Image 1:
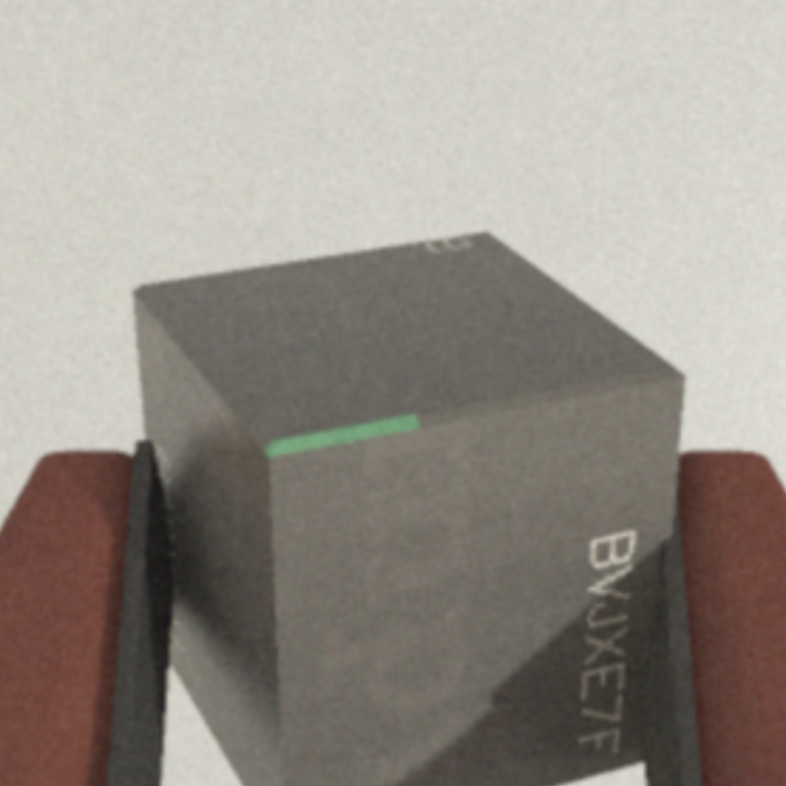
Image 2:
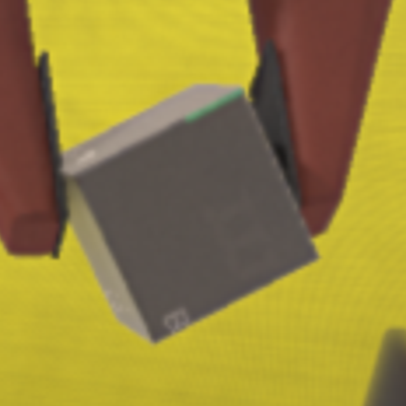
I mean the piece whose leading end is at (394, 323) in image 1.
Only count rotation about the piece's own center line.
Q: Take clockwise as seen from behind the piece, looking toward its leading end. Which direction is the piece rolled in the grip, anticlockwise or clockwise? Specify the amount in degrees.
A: clockwise, 23.6°

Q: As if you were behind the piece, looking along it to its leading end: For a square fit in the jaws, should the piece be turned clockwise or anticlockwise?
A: anticlockwise
